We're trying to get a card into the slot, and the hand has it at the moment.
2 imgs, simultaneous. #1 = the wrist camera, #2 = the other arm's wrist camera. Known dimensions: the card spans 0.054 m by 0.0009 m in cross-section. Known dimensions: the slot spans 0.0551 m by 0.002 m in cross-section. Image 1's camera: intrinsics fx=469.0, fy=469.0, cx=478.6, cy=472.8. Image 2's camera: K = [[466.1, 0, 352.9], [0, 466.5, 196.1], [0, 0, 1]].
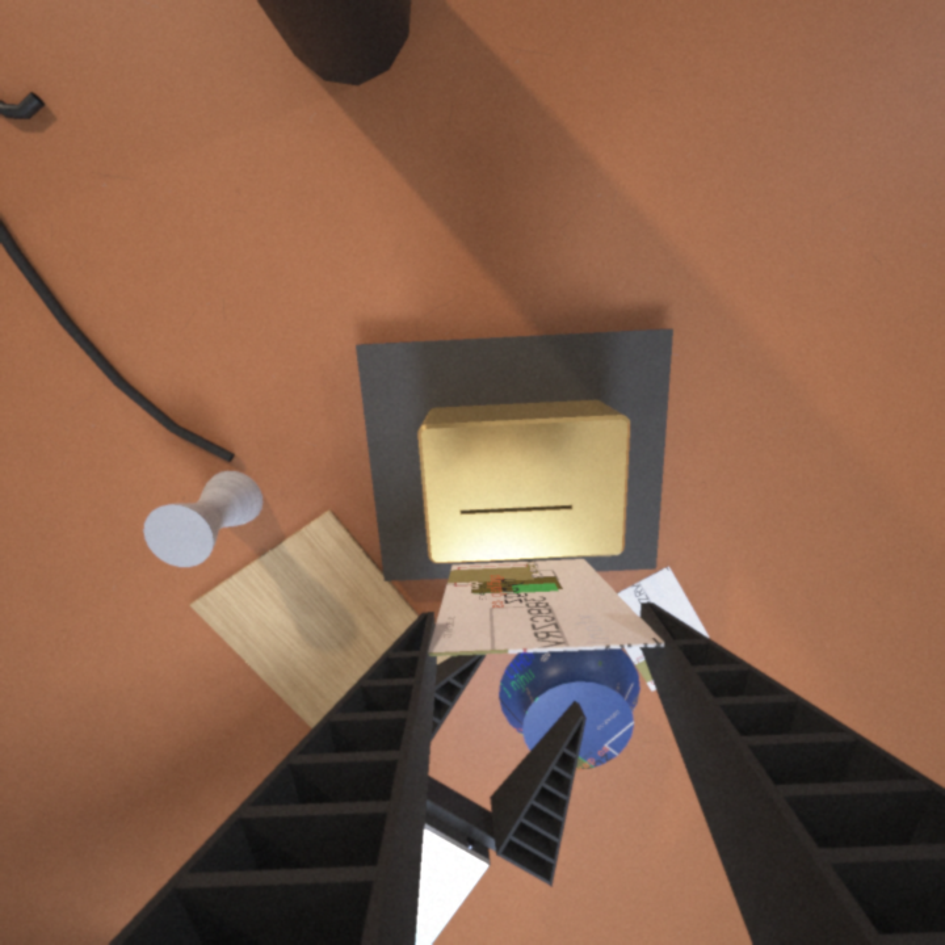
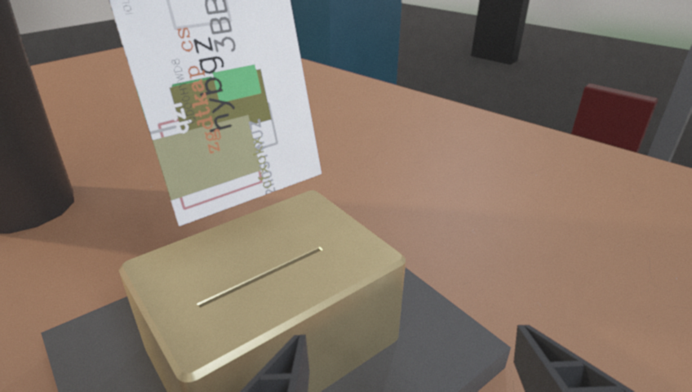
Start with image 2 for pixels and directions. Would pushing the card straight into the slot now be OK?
No. Tilt the card's tail end 6.3 degrees right and 13.6 degrees toward the camera, pivoting on its leading end. Move the card 7 mm away from the camera. Then push it straight in.
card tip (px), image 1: (518, 563)
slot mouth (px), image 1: (516, 509)
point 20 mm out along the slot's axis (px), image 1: (519, 526)
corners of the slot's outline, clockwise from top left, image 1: (460, 510), (571, 505), (571, 509), (461, 514)
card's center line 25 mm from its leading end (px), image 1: (523, 579)
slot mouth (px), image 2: (264, 274)
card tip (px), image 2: (256, 197)
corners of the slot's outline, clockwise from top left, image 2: (198, 303), (318, 247), (321, 250), (200, 306)
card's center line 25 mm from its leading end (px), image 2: (239, 126)
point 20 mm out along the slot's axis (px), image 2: (259, 235)
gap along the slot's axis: 42 mm
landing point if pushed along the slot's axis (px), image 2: (266, 287)
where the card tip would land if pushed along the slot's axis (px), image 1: (511, 522)
